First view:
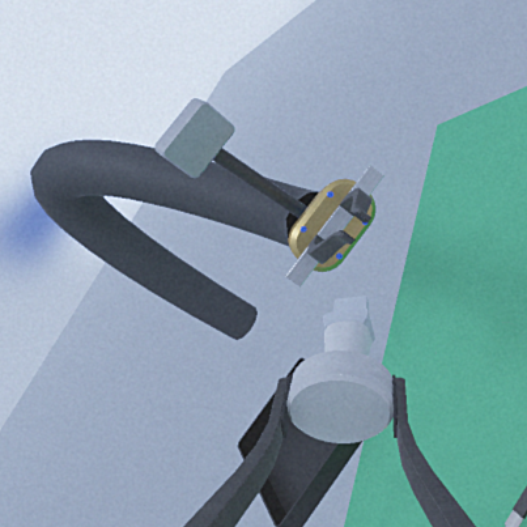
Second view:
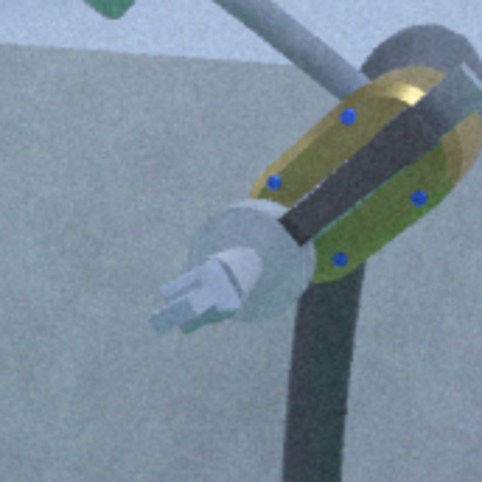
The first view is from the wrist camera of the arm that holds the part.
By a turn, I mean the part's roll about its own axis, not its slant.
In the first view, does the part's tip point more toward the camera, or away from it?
away
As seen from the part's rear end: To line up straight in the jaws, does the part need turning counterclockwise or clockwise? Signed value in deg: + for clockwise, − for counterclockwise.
10.7
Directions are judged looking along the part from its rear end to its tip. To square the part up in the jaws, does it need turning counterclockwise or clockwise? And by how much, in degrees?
clockwise, 10.7°
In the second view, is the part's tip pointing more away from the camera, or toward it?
toward
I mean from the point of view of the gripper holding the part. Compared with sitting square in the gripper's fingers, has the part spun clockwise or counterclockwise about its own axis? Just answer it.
counterclockwise
